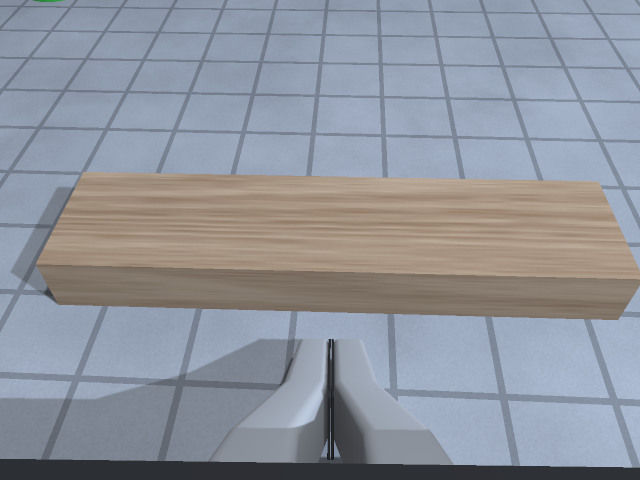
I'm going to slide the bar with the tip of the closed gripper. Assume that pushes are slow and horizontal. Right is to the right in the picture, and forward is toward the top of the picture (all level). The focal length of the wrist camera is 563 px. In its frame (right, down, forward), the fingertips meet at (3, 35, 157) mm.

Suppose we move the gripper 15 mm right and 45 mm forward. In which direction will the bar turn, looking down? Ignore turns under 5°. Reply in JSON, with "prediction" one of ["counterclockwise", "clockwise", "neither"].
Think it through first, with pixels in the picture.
The push goes from (331, 366) to (373, 247).
In the picture, it goes mostly up.
The center of mass is at (335, 241). Projected to the push's height, it's at (334, 245).
The push's line passes right of the center of mass.
Pushing up, right of the center of mass, turns it counterclockwise.
Answer: {"prediction": "counterclockwise"}
